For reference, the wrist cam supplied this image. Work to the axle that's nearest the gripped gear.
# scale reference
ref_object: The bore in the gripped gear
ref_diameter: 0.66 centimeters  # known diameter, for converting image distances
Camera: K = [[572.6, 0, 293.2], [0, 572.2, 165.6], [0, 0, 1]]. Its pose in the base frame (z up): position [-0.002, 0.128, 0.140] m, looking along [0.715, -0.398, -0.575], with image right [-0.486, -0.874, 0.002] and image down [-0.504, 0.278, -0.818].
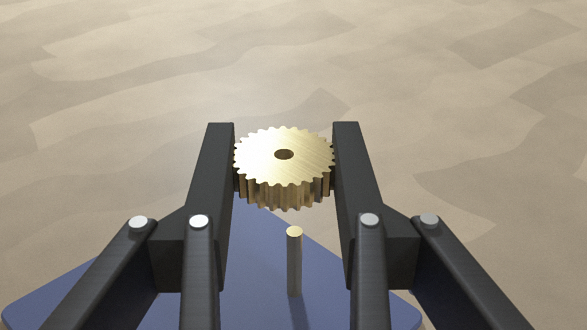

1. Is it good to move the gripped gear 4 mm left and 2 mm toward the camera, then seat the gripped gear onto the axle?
Not yet. That move goes the wrong way. Shift the gripped gear 4 mm right and 2 mm toward the camera. Then push it straight on.
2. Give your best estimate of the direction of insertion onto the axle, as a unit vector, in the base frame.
[0.00, 0.00, -1.00]
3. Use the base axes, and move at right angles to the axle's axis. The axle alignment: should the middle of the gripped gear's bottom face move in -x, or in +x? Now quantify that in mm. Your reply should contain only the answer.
-x, 3 mm
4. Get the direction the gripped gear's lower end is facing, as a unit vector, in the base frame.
[0.00, 0.00, -1.00]
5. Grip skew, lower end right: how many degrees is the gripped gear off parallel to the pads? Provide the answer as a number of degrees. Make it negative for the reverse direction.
0
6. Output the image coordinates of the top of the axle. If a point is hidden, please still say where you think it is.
(294, 231)
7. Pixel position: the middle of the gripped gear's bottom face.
(284, 178)
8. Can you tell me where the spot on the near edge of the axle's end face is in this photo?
(294, 236)
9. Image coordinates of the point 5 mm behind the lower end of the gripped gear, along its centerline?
(283, 166)
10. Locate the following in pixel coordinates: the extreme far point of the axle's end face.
(294, 225)
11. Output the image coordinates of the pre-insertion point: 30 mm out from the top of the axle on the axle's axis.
(294, 161)
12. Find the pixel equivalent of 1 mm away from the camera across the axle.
1.9
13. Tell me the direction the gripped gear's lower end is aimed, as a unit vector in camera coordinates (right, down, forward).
[0.00, 0.82, 0.58]
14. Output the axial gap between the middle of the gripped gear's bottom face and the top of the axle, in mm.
22 mm
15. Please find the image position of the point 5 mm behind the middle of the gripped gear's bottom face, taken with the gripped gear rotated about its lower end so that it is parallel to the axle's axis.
(283, 166)
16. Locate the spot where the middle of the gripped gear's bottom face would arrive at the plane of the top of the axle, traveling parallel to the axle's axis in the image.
(284, 228)
